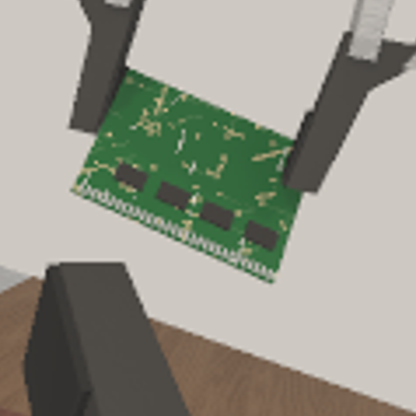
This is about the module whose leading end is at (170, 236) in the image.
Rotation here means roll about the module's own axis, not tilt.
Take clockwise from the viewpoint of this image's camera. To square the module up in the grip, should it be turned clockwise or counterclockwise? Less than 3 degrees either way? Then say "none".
Counterclockwise
